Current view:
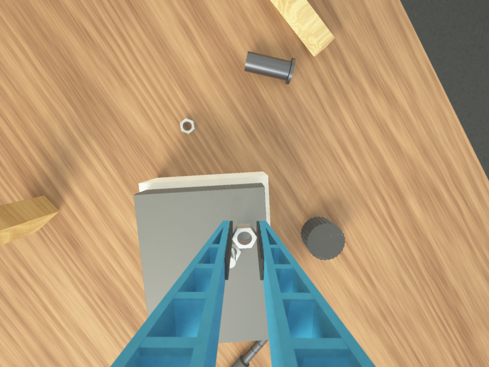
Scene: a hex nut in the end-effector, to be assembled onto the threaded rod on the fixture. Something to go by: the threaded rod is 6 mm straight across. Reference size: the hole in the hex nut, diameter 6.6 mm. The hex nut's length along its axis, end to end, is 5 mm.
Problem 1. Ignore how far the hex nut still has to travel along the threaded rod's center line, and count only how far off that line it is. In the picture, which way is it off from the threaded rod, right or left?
right
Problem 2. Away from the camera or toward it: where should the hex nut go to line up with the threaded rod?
Away from it
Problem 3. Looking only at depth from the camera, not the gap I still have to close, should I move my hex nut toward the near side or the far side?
Toward the far side.
